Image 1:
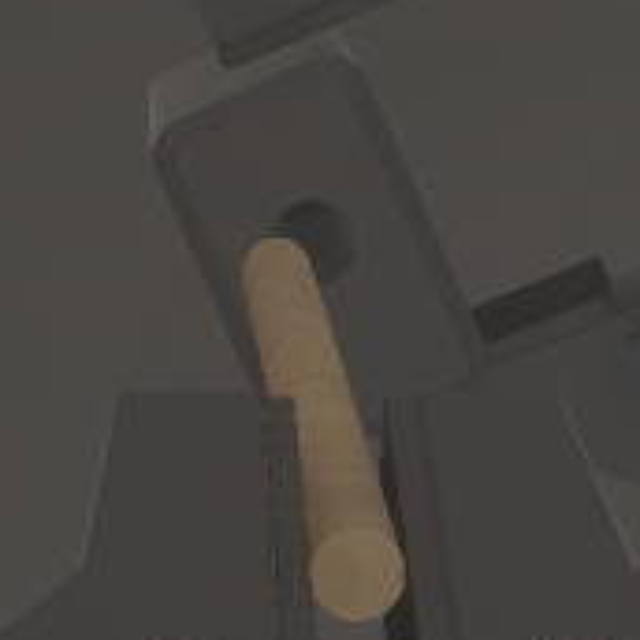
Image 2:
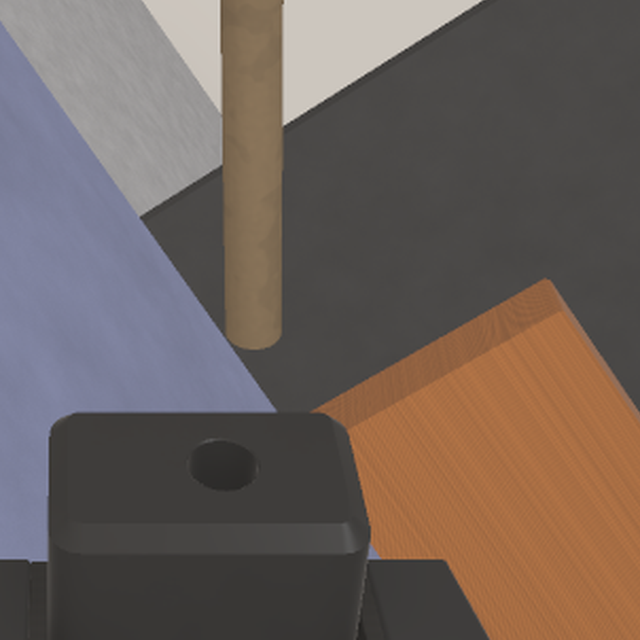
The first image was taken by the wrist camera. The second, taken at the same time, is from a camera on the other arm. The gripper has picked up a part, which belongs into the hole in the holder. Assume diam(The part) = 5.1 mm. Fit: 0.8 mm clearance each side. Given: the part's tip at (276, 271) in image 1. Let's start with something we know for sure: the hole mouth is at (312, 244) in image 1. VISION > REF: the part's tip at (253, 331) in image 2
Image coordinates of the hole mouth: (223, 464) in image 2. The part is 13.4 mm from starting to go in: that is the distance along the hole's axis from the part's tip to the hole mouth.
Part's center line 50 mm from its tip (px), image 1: (349, 545)
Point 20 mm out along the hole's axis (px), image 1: (333, 305)
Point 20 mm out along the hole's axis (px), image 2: (235, 293)
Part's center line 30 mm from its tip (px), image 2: (251, 38)
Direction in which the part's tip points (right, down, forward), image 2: [0.06, 0.87, 0.48]
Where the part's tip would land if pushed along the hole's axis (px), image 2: (244, 442)
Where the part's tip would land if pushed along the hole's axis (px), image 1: (266, 232)

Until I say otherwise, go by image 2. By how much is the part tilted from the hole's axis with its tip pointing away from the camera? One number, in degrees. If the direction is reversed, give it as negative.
0

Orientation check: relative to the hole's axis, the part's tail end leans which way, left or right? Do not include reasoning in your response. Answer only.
Left

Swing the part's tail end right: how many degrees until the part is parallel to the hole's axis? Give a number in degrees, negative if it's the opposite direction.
4

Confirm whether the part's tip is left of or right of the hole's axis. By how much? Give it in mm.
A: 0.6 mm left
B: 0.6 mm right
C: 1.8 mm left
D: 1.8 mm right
D

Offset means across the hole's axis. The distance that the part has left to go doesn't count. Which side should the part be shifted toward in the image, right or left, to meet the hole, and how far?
Left, 1.8 mm

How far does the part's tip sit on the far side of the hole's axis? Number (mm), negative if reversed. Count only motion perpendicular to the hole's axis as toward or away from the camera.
3.3

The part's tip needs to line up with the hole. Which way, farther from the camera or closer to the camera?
Closer

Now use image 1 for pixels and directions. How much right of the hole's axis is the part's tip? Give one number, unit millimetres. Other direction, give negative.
-3.6
